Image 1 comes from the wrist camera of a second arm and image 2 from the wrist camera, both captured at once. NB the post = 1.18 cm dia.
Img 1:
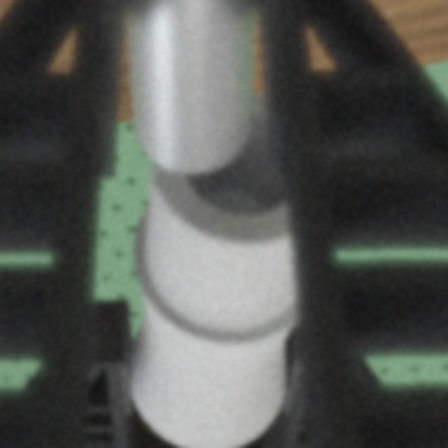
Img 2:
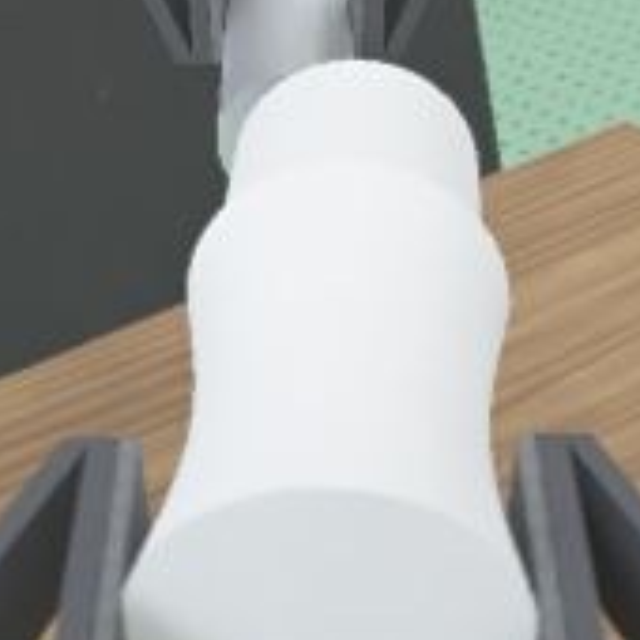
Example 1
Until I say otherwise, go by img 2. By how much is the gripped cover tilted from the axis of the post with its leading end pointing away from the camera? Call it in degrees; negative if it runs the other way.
-1

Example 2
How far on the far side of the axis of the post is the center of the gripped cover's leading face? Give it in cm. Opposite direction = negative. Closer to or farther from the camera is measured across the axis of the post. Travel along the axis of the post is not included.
0.0

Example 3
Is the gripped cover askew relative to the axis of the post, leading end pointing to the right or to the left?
right
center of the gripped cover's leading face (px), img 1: (242, 161)
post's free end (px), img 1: (192, 123)
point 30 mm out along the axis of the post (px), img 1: (194, 274)
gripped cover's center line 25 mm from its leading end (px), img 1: (222, 277)
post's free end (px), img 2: (289, 142)
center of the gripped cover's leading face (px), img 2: (356, 172)
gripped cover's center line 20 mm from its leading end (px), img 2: (347, 316)
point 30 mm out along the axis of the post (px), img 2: (292, 349)
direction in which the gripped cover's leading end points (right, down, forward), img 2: [0.03, -0.64, 0.77]
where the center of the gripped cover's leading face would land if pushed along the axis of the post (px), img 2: (352, 136)
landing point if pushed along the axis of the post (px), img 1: (243, 125)
